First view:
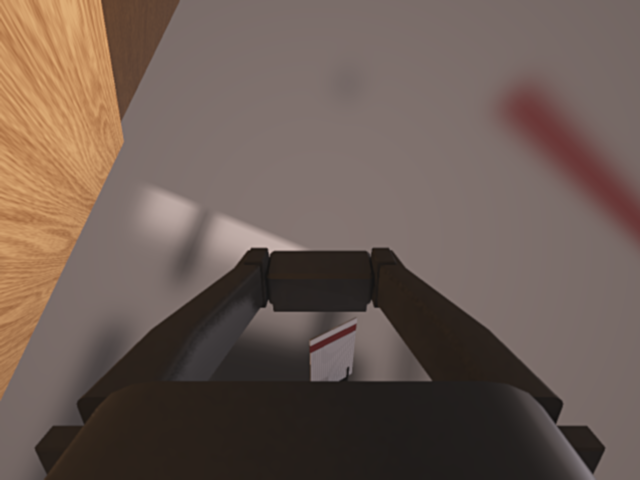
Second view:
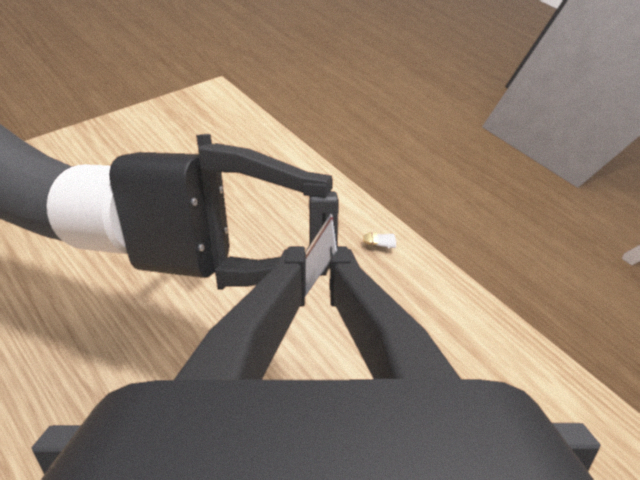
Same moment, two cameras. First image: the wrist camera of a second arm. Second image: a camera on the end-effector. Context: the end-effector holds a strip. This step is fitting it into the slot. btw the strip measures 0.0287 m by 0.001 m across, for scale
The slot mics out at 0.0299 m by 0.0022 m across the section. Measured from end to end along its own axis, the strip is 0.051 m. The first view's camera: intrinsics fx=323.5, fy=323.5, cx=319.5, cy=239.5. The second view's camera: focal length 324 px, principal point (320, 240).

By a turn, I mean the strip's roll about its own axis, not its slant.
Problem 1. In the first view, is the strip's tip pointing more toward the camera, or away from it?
toward
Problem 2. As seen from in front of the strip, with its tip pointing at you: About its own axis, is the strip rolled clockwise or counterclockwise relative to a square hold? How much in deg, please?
counterclockwise, 31°
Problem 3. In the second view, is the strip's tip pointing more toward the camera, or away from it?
away
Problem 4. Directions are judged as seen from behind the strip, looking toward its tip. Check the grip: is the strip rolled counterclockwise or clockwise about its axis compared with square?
clockwise
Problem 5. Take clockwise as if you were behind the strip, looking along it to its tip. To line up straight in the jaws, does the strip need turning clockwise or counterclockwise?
counterclockwise
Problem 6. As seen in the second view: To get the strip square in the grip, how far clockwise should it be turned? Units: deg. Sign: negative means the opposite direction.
-31
